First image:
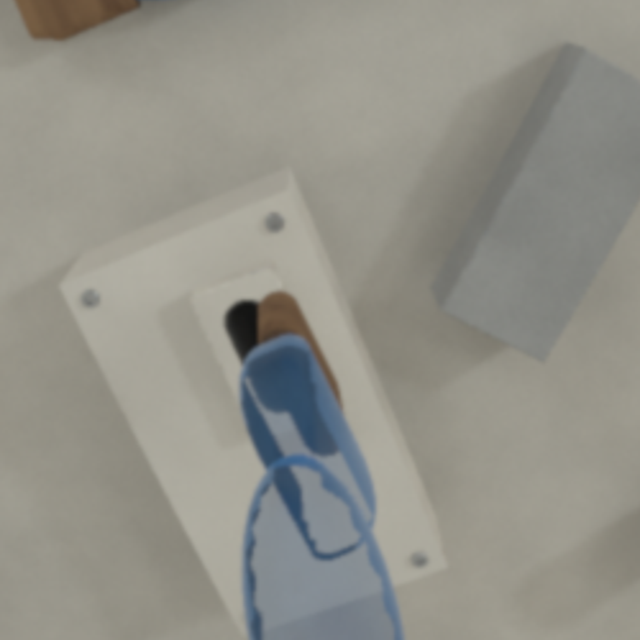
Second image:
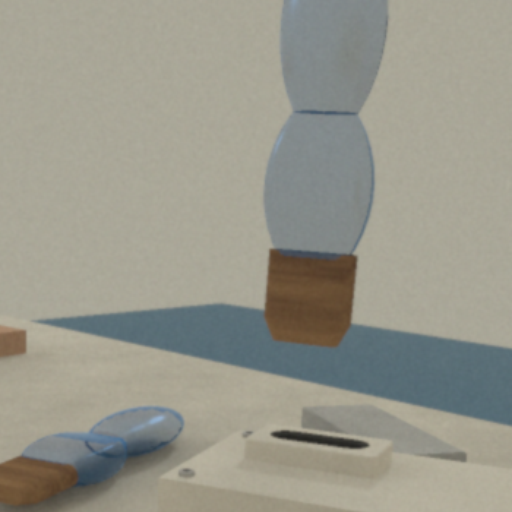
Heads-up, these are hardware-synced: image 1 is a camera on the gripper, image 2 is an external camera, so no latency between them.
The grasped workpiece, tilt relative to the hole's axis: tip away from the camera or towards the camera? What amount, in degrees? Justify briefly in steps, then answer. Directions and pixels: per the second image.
If it were straight, the grasped workpiece would be seen about 81° from end-on
It's seen about 82° from end-on
Its back end leans 82 - 81 = 1° away from the camera, so its tip points towards the camera
=> 1 degree towards
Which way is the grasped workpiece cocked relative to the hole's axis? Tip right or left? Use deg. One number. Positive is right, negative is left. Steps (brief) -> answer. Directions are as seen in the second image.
Tip at [305, 342]
50 mm back along its center line: [321, 163]
If it were straight, that would be at [315, 163]
The difference has a component of 5.8 px right
At about 3.66 px/mm, that's 5.8 / 3.66 = 1.6 mm
Its back end leans asin(1.6 / 50) = 2° that way, so its tip points left
=> -2
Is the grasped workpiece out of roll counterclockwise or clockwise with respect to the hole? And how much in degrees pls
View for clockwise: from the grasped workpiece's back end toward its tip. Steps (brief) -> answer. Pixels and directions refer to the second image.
Across its tip, its midline runs from [273, 339] to [337, 346]
Matched to the hole, that would run from [274, 339] to [336, 346]
So it's rolled about 2° counterclockwise
=> 2 degrees counterclockwise
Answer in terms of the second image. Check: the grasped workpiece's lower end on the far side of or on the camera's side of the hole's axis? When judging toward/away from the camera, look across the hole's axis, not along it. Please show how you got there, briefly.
The second image: tip at [305, 342], hole at [319, 439]
The first image: tip at [298, 339], hole at [264, 357]
Let g be the gap along the axis, d the offset away from the second image's camera, and s the offset to the right in the second image
s ≈ -5.6 mm
In the second image it looks 27.4 mm out along the axis: 0.97 g + 0.26 d = 27.4
In the first image it looks -4.0 mm out along the axis: 0.37 g - 0.65 d + 0.66 s = -4.0
Solving: g = 24.4 mm, d = 14.4 mm
=> Far side
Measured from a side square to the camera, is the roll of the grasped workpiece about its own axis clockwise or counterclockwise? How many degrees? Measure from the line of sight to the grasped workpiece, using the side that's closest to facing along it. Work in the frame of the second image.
15 degrees clockwise
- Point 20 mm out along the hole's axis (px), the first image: [261, 393]
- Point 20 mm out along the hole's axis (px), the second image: [323, 368]
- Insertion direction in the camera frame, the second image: [-0.03, 0.97, 0.23]
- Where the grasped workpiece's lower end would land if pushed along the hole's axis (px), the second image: [300, 425]
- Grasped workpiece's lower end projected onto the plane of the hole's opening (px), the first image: [297, 299]
